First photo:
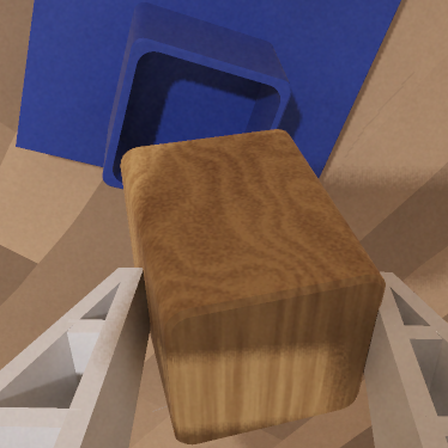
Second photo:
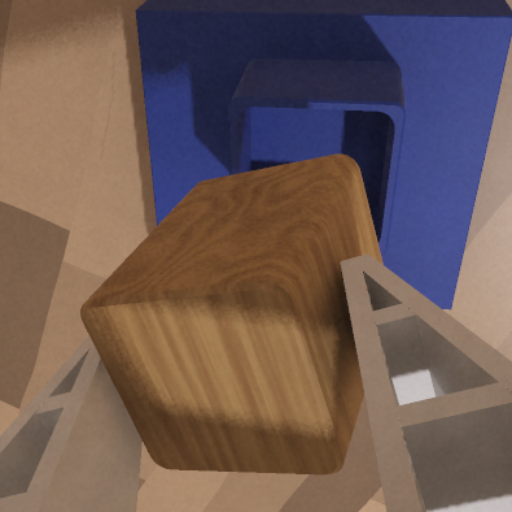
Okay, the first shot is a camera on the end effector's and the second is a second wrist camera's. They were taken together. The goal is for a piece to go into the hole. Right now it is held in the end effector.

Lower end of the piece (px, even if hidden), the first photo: [208, 207]
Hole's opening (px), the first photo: [194, 136]
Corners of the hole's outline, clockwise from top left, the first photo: [140, 46], [285, 90], [238, 210], [109, 180]
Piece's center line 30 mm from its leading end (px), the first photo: [267, 350]
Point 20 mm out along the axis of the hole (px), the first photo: [201, 193]
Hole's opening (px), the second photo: [311, 182]
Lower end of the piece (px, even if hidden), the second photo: [292, 246]
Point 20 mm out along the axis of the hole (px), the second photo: [301, 241]
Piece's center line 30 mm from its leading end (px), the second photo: [218, 374]
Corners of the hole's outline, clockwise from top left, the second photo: [236, 106], [397, 112], [379, 251], [238, 241]
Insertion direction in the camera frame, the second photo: [0.17, -0.59, 0.79]
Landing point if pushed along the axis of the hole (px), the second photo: [304, 178]
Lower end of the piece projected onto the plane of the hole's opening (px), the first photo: [199, 141]
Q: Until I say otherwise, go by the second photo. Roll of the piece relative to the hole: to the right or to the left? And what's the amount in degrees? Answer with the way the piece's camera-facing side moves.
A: Left, 19 degrees
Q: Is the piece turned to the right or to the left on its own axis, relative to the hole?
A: Left
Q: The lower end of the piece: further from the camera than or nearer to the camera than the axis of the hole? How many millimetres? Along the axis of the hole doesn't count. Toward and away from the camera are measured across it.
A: Nearer, 0.5 mm
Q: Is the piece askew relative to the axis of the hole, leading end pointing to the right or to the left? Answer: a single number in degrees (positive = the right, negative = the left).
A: +11
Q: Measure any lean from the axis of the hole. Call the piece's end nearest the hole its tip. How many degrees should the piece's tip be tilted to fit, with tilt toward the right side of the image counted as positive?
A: -11°
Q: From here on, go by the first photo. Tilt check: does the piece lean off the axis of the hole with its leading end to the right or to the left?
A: Left
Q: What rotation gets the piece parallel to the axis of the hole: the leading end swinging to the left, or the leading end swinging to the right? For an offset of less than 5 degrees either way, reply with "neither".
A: Right
